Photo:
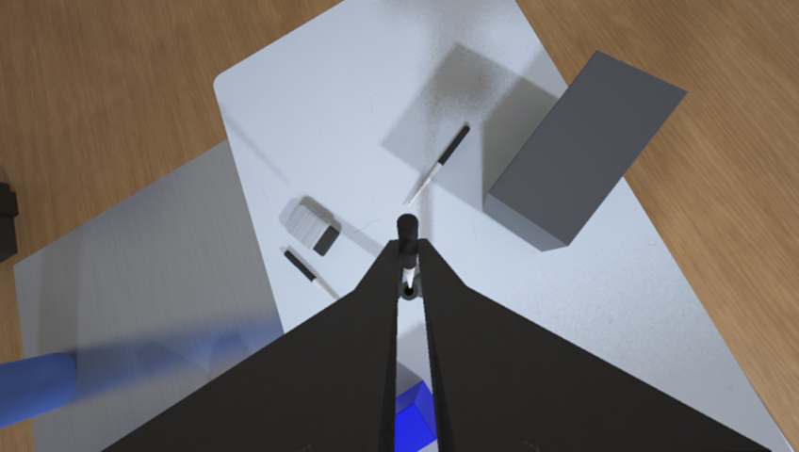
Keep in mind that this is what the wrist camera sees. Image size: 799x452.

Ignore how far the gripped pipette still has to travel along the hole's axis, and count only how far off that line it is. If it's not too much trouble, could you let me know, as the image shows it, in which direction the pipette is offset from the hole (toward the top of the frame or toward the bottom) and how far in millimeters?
Toward the top of the frame, 3.2 mm
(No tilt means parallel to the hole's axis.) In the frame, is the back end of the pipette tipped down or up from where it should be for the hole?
up
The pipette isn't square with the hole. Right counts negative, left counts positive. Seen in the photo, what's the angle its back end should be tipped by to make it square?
10.1°
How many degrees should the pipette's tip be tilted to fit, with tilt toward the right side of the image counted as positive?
10.1°
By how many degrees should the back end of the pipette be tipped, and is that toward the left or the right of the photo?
10.1°, toward the left.
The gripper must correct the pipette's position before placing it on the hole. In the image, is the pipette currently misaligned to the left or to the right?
To the right
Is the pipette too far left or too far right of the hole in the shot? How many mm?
Right, 3.3 mm
